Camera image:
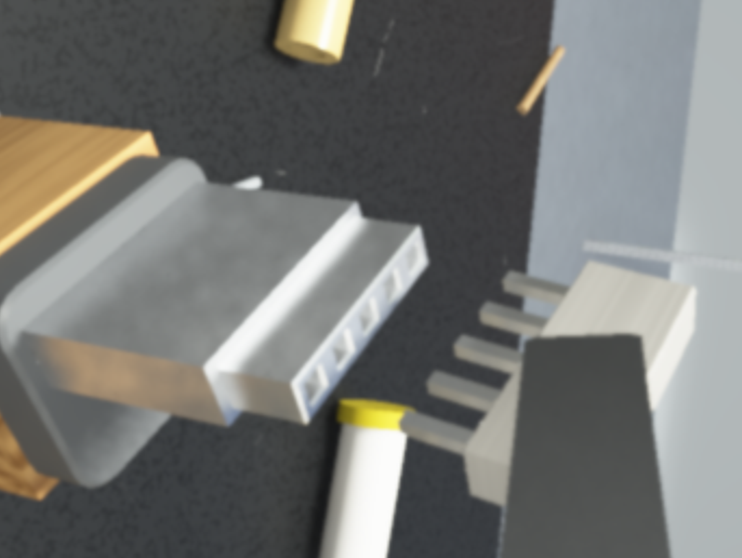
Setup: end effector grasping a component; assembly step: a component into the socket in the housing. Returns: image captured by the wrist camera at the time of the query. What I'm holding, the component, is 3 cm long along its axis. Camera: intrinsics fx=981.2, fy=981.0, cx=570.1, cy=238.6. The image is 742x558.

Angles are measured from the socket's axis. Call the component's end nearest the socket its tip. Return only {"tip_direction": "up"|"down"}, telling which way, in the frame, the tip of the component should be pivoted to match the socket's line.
{"tip_direction": "down"}

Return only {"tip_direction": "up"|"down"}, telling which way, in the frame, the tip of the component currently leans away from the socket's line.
{"tip_direction": "up"}

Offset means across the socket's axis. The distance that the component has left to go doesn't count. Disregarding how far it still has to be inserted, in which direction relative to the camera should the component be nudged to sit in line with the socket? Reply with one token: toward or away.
away

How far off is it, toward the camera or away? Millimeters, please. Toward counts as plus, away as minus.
+3.1 mm

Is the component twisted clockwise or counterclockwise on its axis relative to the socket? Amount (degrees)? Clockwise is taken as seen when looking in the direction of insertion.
counterclockwise, 2°

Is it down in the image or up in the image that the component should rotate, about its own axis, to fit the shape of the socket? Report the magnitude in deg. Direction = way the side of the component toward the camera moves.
up, 2°

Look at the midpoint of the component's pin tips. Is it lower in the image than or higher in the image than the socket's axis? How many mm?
lower, 2.0 mm

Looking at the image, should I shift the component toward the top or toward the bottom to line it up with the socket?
Shift it toward the top of the image.
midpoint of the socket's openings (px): (369, 317)
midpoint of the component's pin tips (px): (459, 345)
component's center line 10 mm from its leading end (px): (518, 363)
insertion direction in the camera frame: [-0.94, -0.12, 0.32]
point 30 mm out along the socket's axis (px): (544, 346)
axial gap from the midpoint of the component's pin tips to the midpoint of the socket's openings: 17.7 mm
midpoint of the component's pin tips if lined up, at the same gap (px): (469, 334)
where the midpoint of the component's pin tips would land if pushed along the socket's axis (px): (356, 327)
